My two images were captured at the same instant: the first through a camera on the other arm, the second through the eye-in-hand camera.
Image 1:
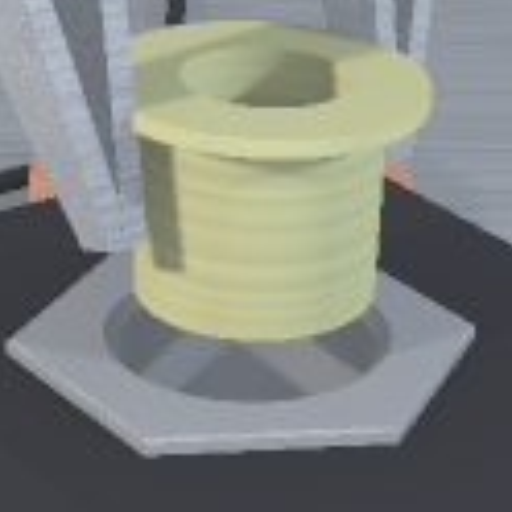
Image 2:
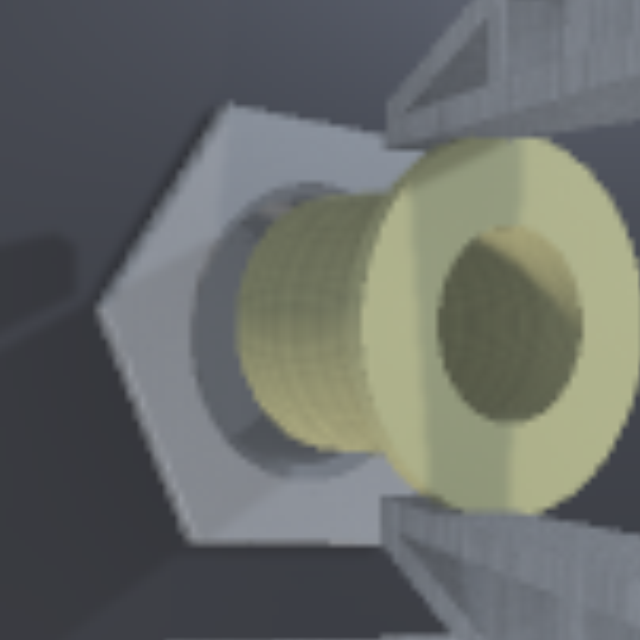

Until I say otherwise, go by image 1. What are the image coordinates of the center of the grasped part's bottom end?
[255, 285]

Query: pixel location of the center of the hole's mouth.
[249, 330]

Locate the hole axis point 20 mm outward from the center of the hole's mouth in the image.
[259, 161]

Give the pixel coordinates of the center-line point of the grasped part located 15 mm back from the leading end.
[262, 157]

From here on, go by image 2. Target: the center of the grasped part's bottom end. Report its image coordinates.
[340, 321]

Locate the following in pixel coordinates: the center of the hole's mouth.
[314, 331]

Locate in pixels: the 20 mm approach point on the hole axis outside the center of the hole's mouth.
[449, 334]

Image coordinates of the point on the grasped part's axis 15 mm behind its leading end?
[442, 323]

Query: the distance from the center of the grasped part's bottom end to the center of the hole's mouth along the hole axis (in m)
0.0049

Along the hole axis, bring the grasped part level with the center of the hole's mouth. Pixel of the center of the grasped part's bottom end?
[310, 321]

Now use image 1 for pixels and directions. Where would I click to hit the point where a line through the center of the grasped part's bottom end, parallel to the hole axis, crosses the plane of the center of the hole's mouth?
[252, 325]

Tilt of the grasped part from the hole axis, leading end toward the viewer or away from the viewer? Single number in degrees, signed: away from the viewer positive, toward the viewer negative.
0

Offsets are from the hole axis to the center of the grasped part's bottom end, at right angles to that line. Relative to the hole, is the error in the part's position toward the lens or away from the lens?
Away from the lens

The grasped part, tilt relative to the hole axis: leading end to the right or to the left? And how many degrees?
0°
